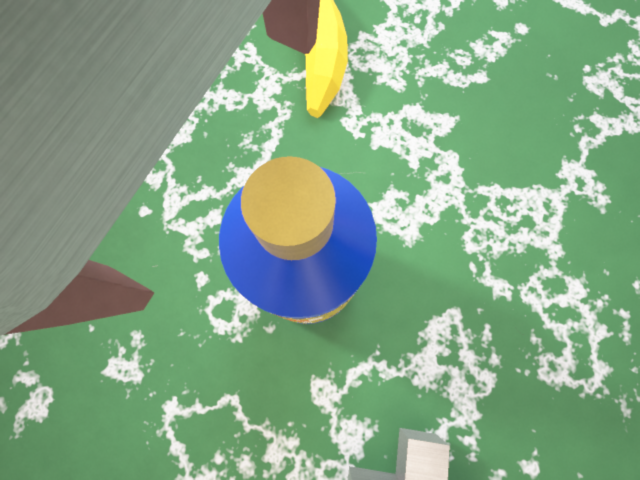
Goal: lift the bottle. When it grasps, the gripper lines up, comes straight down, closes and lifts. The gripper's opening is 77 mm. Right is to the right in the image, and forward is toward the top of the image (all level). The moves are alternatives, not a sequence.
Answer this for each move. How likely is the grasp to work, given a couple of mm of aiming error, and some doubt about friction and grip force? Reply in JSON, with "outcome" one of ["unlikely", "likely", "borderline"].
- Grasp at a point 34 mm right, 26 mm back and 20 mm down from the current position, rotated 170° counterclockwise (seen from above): {"outcome": "unlikely"}
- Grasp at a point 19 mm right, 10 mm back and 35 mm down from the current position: {"outcome": "likely"}
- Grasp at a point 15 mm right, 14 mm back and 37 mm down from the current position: {"outcome": "likely"}
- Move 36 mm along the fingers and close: {"outcome": "unlikely"}
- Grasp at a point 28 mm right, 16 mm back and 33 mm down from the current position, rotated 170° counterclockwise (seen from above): {"outcome": "borderline"}
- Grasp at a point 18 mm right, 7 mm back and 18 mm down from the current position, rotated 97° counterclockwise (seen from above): {"outcome": "likely"}
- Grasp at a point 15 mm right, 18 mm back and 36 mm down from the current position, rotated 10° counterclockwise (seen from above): {"outcome": "likely"}
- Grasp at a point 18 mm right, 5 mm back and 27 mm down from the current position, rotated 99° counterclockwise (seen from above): {"outcome": "likely"}
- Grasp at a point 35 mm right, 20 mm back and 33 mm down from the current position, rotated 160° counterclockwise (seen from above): {"outcome": "unlikely"}
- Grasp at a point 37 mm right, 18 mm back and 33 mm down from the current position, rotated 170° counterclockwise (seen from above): {"outcome": "unlikely"}
